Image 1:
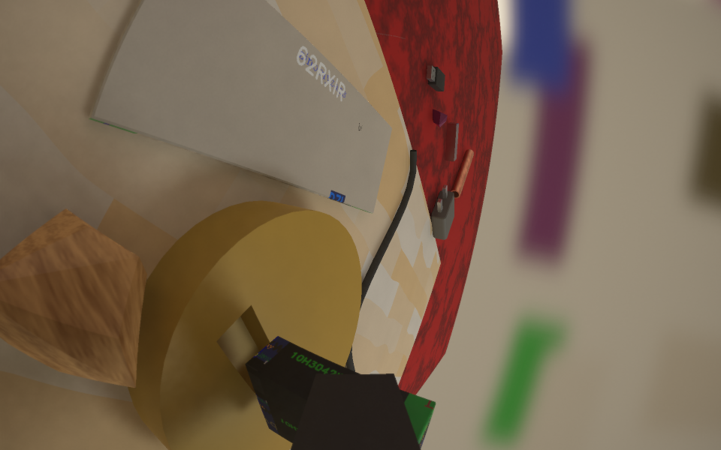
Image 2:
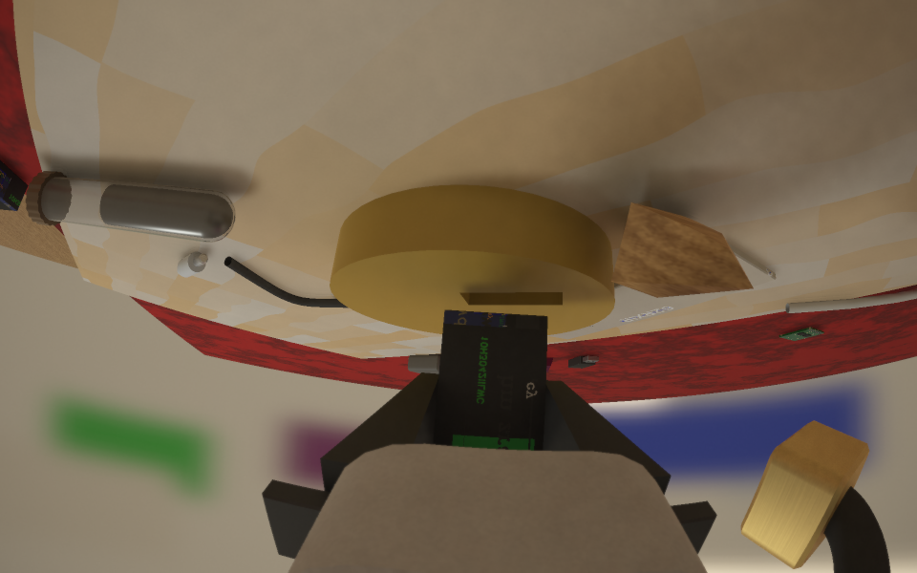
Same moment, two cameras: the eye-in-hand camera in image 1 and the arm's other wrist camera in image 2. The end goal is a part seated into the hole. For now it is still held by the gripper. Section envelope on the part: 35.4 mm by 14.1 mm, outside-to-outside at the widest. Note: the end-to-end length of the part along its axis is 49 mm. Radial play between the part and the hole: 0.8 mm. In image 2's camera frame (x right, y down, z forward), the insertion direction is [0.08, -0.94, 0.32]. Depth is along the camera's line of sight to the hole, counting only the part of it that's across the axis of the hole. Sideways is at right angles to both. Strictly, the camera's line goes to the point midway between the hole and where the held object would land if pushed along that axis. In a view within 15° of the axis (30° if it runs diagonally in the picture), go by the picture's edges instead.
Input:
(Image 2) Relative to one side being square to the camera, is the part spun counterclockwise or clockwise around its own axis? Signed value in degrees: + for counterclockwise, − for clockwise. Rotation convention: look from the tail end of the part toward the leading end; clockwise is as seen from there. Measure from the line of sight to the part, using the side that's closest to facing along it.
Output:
-2.6
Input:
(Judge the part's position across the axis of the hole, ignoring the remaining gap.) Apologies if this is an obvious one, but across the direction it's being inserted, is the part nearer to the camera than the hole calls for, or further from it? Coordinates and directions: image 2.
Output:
nearer
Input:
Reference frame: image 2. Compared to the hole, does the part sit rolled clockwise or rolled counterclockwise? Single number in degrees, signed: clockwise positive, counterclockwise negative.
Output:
12.3
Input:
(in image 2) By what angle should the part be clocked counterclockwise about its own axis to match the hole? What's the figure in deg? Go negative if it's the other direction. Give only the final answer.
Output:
12.3
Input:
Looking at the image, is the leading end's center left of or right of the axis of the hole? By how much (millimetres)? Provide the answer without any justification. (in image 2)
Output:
Left, 6.1 mm
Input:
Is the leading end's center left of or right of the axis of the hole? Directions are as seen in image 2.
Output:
Left
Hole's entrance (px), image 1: [255, 357]
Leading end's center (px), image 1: [271, 386]
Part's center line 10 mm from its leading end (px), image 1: [296, 400]
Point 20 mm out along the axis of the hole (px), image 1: [304, 384]
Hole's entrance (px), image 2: [512, 299]
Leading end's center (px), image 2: [495, 318]
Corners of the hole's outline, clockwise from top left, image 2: [459, 292], [562, 292], [562, 305], [468, 305]
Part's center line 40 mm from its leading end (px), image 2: [488, 431]
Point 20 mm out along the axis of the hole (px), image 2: [510, 352]
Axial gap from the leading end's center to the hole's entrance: 8.4 mm
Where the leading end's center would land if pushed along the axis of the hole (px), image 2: [496, 295]
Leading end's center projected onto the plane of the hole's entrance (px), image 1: [252, 375]
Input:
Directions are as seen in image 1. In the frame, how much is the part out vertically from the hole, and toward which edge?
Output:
5.6 mm, toward the bottom edge
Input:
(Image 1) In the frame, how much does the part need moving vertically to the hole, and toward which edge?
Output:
5.6 mm, toward the top edge
